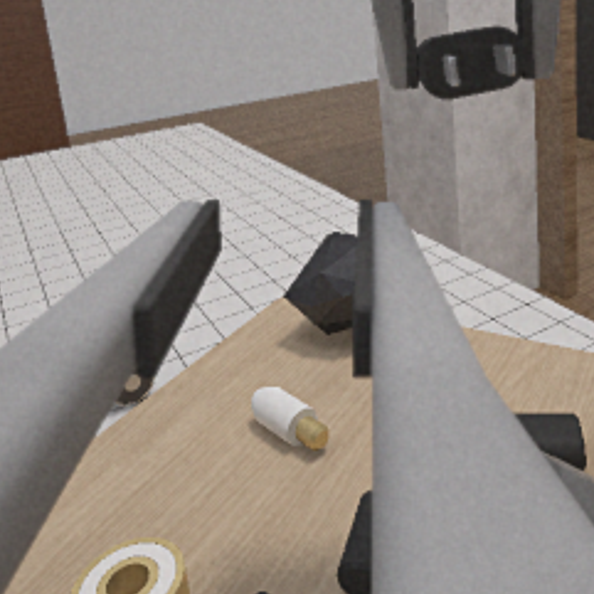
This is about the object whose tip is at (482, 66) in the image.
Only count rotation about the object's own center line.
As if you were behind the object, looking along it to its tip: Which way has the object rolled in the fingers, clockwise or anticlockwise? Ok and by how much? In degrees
Clockwise, 7 deg

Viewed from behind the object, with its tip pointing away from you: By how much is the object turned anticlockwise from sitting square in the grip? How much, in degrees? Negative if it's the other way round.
-7

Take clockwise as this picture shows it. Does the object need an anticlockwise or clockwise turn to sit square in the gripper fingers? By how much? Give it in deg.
Clockwise, 7 deg
